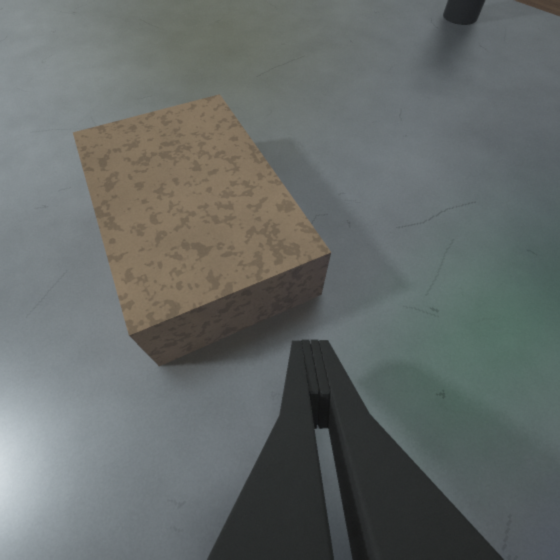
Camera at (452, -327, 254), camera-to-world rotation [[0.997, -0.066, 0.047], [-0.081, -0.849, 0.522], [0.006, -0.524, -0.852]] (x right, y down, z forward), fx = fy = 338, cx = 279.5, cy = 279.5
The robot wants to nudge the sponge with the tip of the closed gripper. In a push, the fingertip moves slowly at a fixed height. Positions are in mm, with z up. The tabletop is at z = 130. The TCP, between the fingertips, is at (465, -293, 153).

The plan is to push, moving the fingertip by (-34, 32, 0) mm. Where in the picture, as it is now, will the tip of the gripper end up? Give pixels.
(201, 274)

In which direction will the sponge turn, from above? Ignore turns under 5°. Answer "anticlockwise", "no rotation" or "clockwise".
clockwise

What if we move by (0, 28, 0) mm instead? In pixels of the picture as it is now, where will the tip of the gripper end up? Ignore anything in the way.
(299, 278)

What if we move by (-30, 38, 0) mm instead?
(213, 260)

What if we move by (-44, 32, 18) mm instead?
(157, 243)
